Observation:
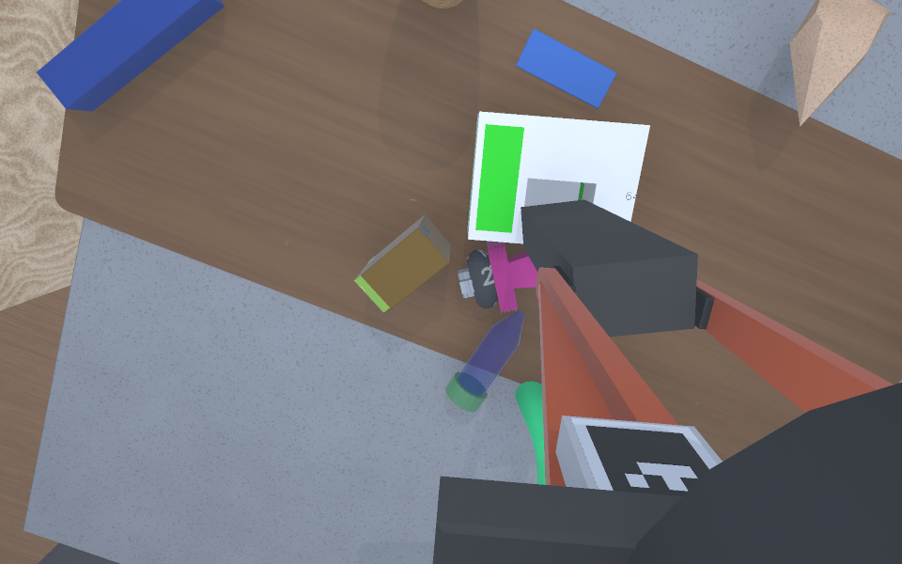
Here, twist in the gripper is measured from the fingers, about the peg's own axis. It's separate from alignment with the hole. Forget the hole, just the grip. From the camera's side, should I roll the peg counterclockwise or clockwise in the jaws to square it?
clockwise

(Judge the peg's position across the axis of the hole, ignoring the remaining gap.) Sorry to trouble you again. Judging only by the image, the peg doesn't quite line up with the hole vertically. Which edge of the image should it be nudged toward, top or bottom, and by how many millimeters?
Top, 9.9 mm

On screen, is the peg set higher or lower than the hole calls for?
lower

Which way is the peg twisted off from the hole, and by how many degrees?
Counterclockwise, 11.4°

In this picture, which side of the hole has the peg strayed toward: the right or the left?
It has strayed toward the left.

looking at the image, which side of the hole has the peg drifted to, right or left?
left
